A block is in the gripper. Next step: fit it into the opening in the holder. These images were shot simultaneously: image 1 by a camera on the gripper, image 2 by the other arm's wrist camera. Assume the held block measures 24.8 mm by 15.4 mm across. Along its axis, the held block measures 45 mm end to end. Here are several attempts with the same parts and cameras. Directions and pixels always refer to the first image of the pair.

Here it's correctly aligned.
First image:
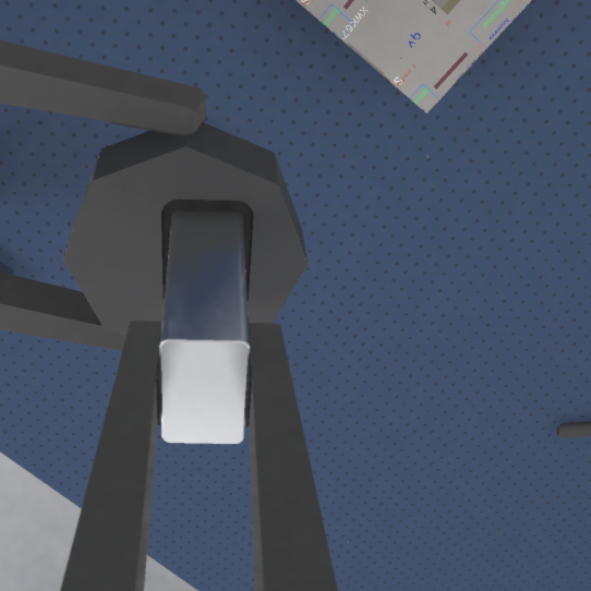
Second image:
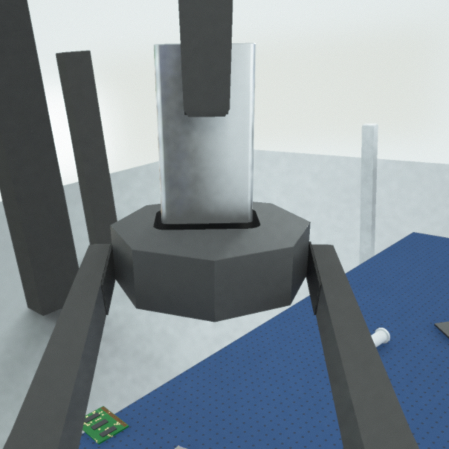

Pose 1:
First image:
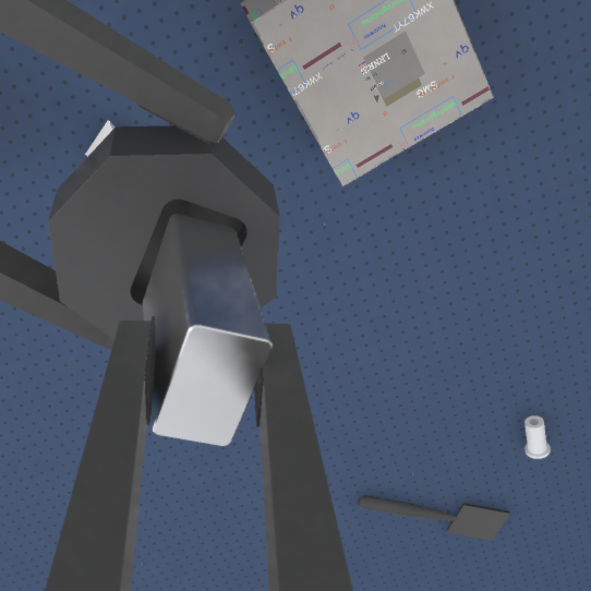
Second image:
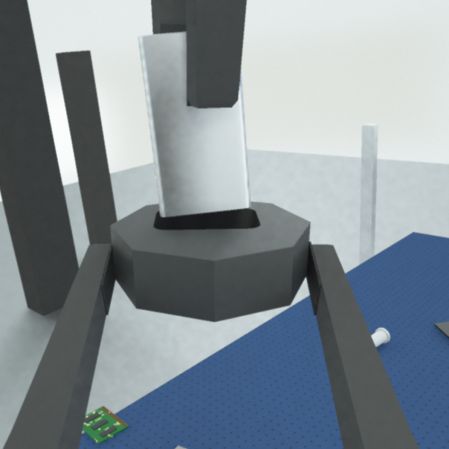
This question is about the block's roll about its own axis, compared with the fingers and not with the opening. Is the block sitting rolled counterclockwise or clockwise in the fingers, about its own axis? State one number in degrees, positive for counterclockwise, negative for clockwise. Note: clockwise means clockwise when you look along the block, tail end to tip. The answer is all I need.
-17
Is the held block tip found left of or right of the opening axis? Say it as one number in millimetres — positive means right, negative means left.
+0.2
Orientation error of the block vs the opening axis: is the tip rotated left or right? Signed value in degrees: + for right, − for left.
-5
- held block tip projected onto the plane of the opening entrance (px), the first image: (188,261)

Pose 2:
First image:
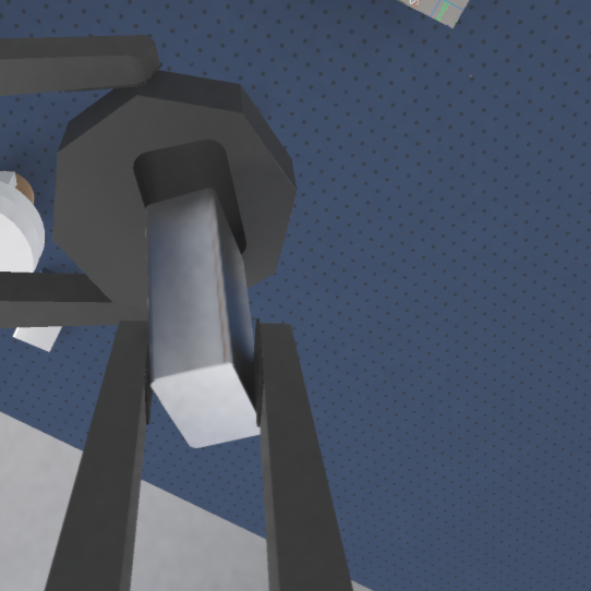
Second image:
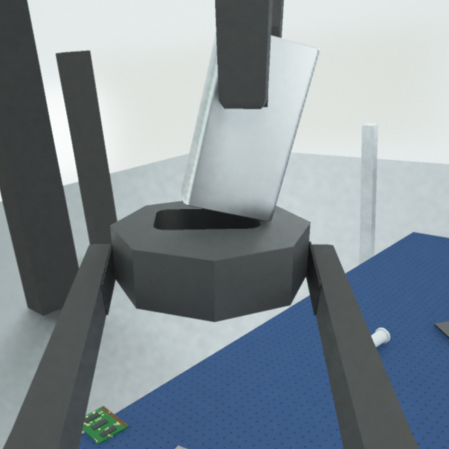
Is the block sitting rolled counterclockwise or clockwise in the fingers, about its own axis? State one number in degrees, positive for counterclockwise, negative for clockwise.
+18
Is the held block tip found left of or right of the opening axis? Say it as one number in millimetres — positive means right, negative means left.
+1.3
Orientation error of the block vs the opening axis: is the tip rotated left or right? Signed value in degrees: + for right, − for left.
-5
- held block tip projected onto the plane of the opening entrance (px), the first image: (196,228)

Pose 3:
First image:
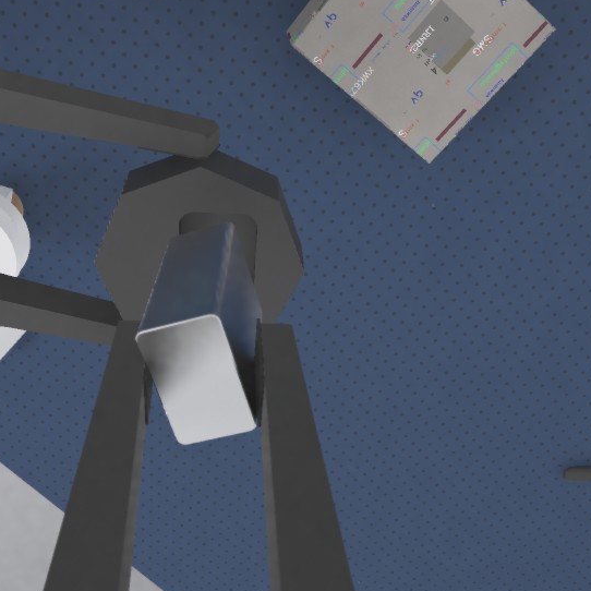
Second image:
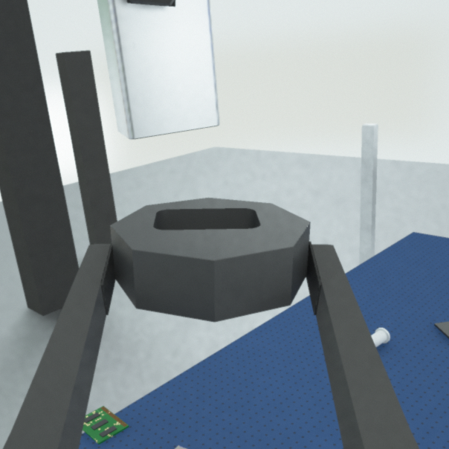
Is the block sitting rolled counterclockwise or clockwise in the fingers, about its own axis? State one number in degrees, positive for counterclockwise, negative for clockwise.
+19
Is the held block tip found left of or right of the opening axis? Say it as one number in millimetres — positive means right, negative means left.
+0.2
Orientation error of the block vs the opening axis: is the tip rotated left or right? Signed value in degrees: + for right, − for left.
+3
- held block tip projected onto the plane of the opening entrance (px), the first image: (220,230)

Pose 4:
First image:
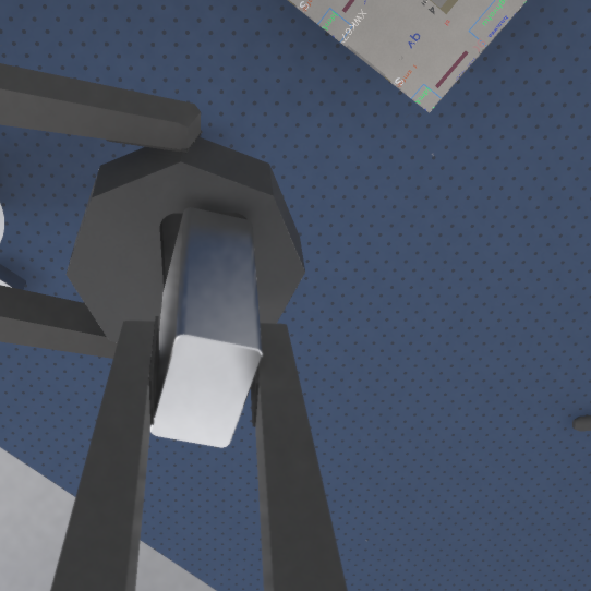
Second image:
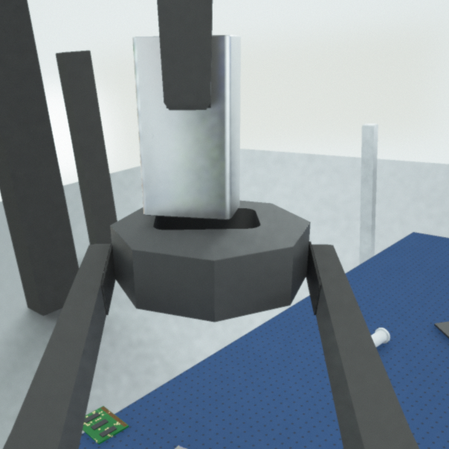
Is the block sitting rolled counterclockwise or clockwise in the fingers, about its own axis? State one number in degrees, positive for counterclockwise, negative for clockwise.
-13
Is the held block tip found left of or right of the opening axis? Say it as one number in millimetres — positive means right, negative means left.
+0.1
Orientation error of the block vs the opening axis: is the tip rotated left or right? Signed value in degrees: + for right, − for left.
0
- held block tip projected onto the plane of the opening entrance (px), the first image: (206,254)
